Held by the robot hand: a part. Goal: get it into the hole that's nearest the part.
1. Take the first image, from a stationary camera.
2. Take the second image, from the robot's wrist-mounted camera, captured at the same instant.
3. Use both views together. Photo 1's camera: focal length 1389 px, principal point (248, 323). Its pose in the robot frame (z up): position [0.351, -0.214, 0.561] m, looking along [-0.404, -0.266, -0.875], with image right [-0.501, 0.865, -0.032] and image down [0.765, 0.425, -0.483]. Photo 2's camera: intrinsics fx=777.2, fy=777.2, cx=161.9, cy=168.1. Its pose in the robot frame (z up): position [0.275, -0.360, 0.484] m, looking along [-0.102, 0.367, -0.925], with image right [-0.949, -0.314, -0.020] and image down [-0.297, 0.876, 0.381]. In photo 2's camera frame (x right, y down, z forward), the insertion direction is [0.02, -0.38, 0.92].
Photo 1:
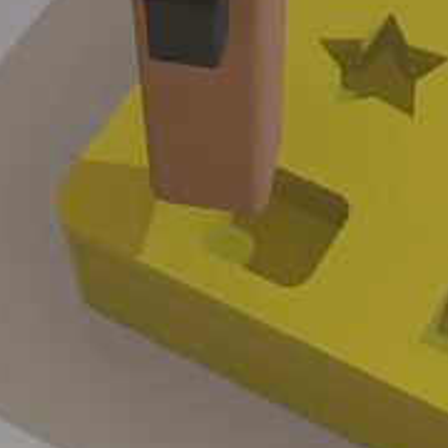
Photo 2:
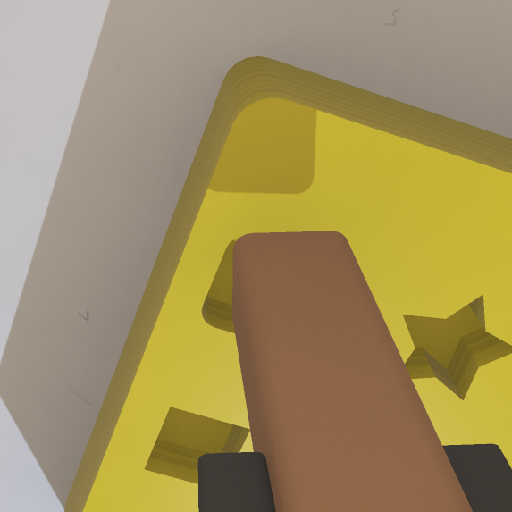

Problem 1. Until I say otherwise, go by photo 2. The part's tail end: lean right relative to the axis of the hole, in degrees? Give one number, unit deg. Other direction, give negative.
+1
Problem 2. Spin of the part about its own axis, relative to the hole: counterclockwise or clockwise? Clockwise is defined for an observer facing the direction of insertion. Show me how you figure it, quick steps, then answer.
Across its tip, its midline runs from (232, 283) to (345, 280)
Matched to the hole, that would run from (236, 266) to (341, 296)
So it's rolled about 20° counterclockwise
Final answer: counterclockwise
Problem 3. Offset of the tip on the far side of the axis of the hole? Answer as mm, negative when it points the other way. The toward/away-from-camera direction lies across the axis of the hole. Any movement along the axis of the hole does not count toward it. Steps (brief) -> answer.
Photo 2: tip at (289, 281), hole at (266, 293)
Photo 1: tip at (217, 161), hole at (275, 222)
Let g be the gap along the axis, d the offset away from photo 2's camera, and s the offset to the right in photo 2
s ≈ 4.8 mm
In photo 2 it looks -1.3 mm out along the axis: 0.53 g + 0.85 d - 0.02 s = -1.3
In photo 1 it looks -10.0 mm across the axis (right is positive): 1.0 d - 0.03 s = -10.0
Solving: g = 13.5 mm, d = -9.9 mm
Final answer: -9.9
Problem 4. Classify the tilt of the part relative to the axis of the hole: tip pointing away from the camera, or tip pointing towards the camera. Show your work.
Tip at (289, 281)
50 mm back along its center line: (352, 496)
If it were straight, that would be at (341, 488)
The difference has a component of 9.9 px away from the camera
At about 6.11 px/mm, that's 9.9 / 6.11 = 1.6 mm
Its tail end leans asin(1.6 / 50) = 2° that way, so its tip points towards the camera
Final answer: towards
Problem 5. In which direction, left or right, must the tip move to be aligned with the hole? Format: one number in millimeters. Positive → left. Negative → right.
+4.8
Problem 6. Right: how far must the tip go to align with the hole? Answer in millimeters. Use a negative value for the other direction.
-4.8
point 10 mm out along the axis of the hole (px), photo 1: (274, 192)
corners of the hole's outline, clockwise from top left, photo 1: (252, 154), (358, 202), (298, 295), (190, 243)
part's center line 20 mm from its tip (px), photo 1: (214, 88)
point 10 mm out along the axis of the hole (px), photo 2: (271, 320)
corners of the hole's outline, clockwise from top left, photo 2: (233, 230), (338, 262), (296, 351), (195, 321)
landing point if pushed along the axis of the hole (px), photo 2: (280, 246)
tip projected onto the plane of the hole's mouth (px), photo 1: (220, 203)
